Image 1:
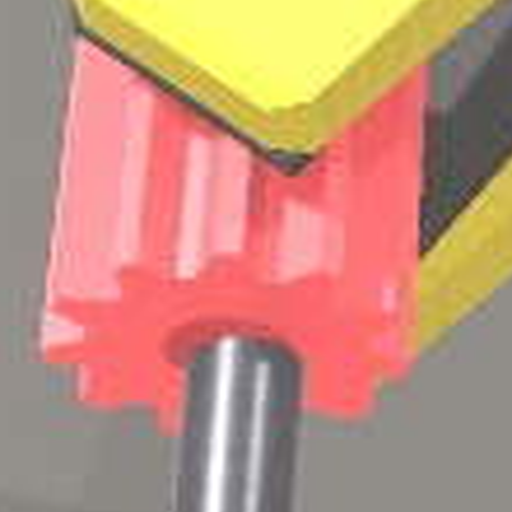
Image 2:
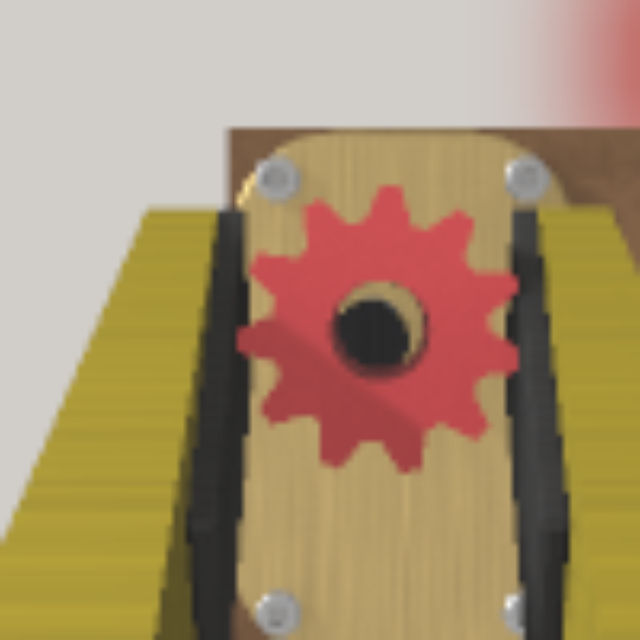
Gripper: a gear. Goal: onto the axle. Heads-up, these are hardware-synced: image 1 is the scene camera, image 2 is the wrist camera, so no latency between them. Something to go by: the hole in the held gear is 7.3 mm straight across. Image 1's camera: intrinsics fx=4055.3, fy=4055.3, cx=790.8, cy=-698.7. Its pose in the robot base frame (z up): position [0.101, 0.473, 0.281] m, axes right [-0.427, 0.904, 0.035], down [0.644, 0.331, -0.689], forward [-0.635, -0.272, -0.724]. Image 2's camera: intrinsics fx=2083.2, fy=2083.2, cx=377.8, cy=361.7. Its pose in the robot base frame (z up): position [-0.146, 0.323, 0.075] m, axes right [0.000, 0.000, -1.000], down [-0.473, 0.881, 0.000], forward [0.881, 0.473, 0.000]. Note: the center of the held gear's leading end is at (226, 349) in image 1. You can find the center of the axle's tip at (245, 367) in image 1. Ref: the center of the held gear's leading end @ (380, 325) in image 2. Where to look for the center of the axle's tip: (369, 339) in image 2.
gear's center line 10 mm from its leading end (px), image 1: (240, 193)
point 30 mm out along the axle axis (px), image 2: (367, 350)
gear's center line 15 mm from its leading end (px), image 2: (380, 328)
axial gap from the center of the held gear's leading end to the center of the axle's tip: 1.6 mm
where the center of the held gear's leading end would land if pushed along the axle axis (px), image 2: (380, 324)
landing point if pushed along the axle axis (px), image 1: (224, 375)
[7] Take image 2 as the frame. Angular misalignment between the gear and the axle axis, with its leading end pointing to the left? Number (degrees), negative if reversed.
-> 0
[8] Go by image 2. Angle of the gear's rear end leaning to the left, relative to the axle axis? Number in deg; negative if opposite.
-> 0
